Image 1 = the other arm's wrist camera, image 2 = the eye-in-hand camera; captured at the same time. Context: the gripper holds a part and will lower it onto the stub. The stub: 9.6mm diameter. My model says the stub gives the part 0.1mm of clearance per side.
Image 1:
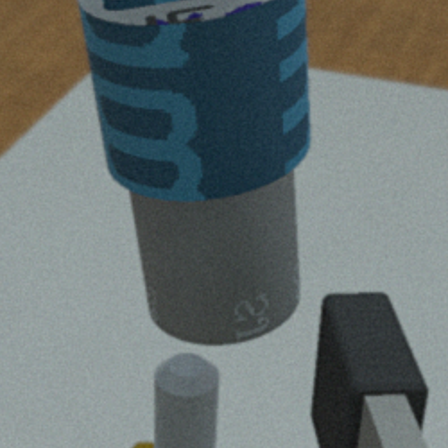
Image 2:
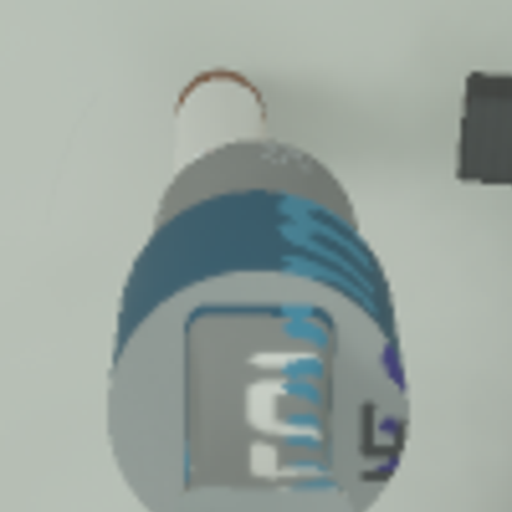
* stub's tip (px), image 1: (187,364)
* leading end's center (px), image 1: (223,300)
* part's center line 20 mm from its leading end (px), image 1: (209,167)
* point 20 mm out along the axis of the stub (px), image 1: (190,246)
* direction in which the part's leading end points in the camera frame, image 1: [0.15, 0.75, 0.65]
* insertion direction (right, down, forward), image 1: [0.02, 0.75, 0.66]
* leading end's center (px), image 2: (255,243)
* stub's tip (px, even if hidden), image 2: (230,262)
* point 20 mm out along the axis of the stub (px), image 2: (233,305)
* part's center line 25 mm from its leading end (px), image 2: (256,337)
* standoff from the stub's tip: 13 mm
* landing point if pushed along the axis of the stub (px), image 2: (252,218)
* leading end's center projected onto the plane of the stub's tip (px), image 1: (220,372)

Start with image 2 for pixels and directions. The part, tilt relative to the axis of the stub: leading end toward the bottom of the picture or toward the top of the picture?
up

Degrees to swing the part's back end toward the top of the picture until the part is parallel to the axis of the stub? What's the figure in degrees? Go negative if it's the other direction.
+7

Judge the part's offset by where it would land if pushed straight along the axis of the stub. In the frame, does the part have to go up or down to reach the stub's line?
It has to go down in the frame.

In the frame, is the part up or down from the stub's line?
It's up from the line in the frame.
